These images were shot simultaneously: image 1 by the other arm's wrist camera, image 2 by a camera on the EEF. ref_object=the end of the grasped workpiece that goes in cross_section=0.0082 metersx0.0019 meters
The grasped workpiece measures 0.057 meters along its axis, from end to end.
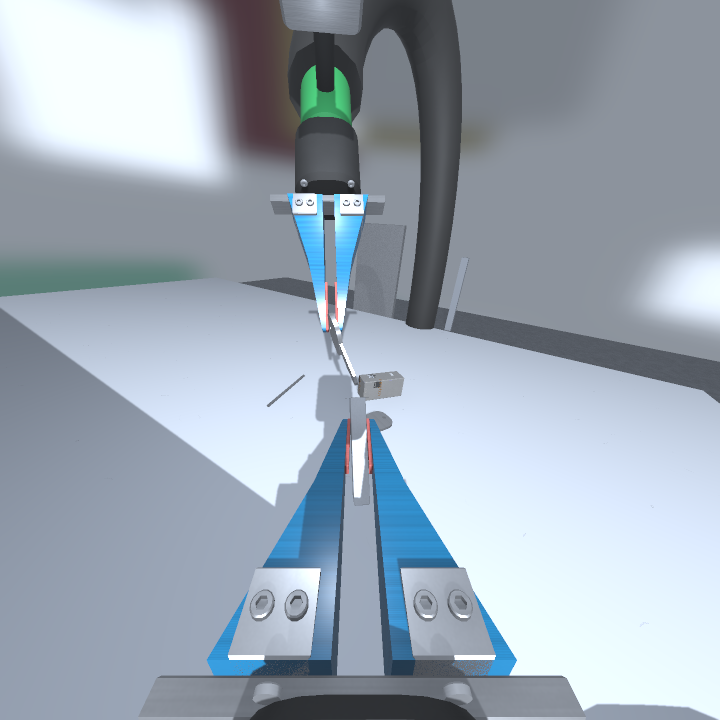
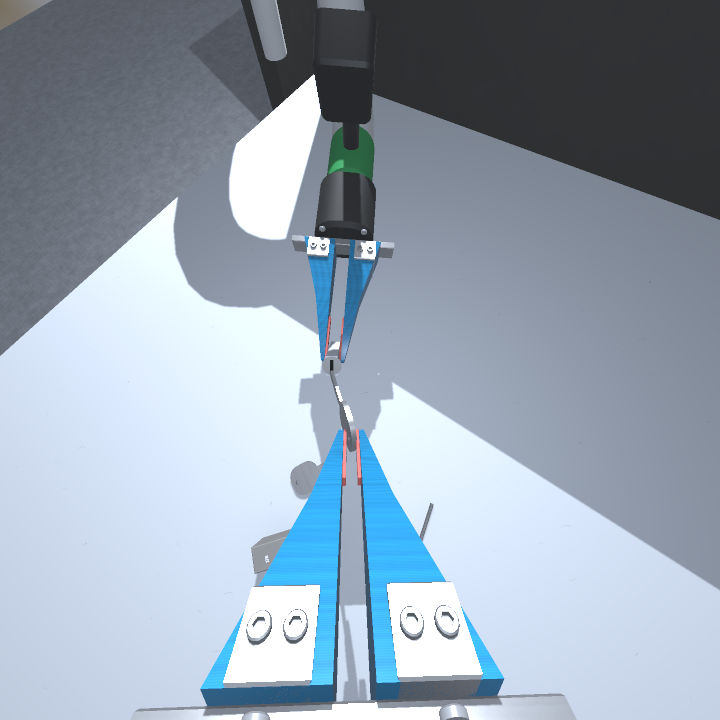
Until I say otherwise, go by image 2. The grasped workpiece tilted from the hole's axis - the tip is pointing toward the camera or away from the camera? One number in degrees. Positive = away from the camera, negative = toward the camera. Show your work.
Tip at (331, 371)
50 mm back along its center line: (350, 435)
If it were straight, that would be at (324, 401)
The difference has a component of 35.6 px away from the camera
At about 1.68 px/mm, that's 35.6 / 1.68 = 21.2 mm
Its tail end leans asin(21.2 / 50) = 25° that way, so its tip points toward the camera
So: -25
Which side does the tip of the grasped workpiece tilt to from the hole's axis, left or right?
left
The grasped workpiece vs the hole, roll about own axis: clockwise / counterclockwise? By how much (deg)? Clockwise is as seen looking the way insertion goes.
counterclockwise, 1°
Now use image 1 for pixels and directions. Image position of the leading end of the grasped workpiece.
(356, 384)
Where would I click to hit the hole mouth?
(357, 397)
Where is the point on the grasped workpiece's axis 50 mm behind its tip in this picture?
(333, 328)
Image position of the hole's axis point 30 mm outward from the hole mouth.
(355, 347)
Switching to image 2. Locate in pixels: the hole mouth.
(331, 365)
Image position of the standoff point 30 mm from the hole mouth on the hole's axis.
(328, 379)
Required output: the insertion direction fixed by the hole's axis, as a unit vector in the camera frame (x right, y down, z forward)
[-0.03, -0.27, 0.96]
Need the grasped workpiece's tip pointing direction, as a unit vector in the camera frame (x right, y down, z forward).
[-0.29, -0.71, 0.65]
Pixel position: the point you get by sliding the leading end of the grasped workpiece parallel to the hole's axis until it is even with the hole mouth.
(331, 368)
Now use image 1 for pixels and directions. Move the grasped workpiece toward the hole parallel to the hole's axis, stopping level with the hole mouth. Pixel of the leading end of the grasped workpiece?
(356, 397)
